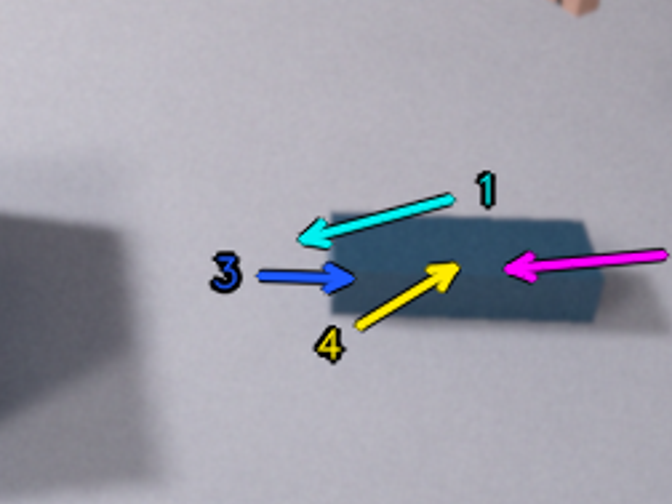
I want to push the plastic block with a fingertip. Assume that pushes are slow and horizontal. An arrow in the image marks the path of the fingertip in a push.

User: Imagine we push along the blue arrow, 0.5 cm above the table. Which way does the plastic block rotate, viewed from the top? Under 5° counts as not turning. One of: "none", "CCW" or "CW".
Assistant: none
